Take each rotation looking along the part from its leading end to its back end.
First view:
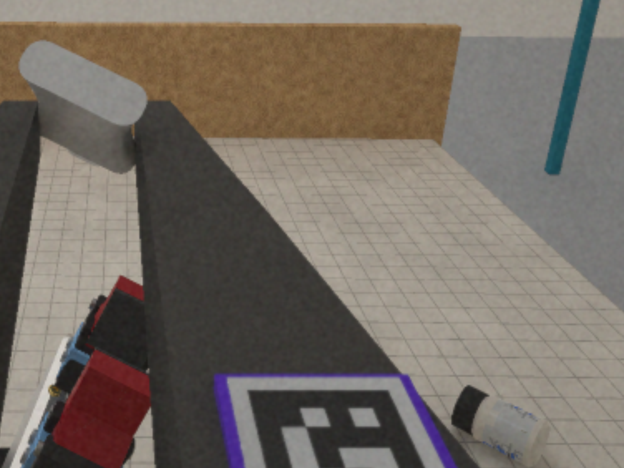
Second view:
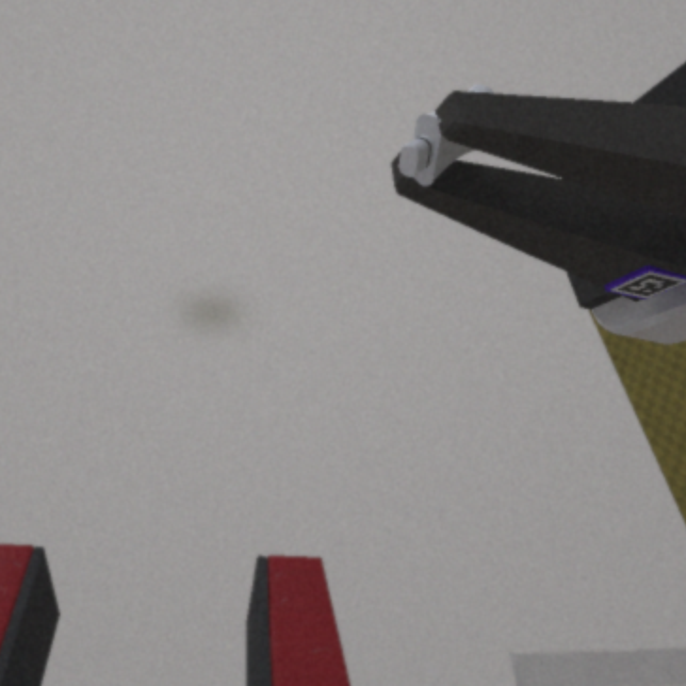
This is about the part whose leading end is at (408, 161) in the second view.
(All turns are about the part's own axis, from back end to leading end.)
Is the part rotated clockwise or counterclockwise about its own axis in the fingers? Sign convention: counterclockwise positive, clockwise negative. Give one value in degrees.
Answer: 28

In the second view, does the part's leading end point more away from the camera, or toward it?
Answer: toward

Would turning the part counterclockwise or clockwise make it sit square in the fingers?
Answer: clockwise
